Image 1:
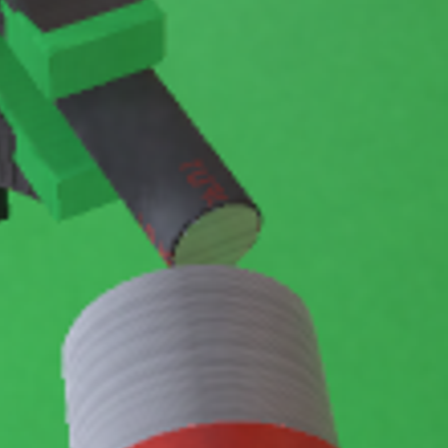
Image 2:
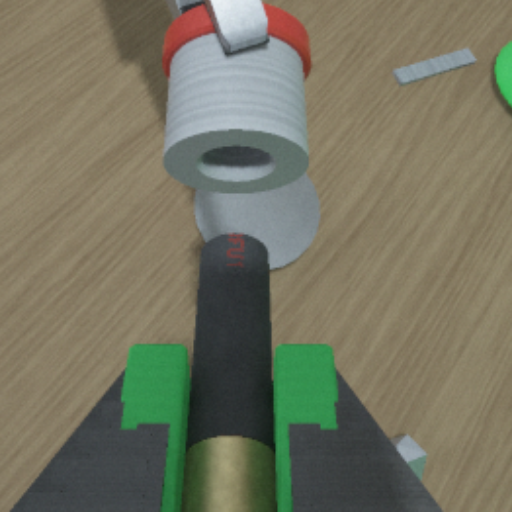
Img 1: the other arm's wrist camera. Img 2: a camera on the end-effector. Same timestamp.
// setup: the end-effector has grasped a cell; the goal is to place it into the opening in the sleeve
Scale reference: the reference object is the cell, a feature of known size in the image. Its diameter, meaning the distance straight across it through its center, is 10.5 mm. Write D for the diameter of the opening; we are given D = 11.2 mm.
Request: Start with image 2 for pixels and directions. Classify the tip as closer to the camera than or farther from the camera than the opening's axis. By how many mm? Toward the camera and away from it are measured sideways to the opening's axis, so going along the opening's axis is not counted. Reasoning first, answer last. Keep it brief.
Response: Image 2: tip at x=234, y=254, opening at x=236, y=164
Image 1: tip at x=217, y=242, opening at x=189, y=350
Let g be the gap along the axis, d the offset away from image 2's camera, and s the offset to the right in image 2
s ≈ -0.1 mm
In image 2 it looks 13.6 mm out along the axis: 0.9 g + 0.43 d = 13.6
In image 1 it looks 4.1 mm across the axis (right is positive): 1.0 d - 0.08 s = 4.1
Solving: g = 13.2 mm, d = 4.1 mm
Answer: Farther, 4.1 mm
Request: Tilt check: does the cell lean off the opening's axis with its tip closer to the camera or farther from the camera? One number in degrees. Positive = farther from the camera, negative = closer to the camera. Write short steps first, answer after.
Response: If it were straight, the cell would be seen about 72° from end-on
It's seen about 51° from end-on
Its tail end leans 72 - 51 = 21° closer to the camera, so its tip points farther from the camera
Answer: 21
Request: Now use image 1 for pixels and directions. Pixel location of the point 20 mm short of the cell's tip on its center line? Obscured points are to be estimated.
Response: x=124, y=116
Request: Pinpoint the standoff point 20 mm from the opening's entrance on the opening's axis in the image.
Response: x=166, y=196
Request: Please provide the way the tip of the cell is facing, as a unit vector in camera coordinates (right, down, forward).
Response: [0.47, 0.67, -0.58]
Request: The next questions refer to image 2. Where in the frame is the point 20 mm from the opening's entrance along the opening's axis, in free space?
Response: x=235, y=293
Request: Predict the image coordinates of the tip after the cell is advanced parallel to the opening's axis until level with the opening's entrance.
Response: x=235, y=175
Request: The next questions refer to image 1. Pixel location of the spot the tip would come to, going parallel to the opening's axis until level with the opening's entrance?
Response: x=234, y=345
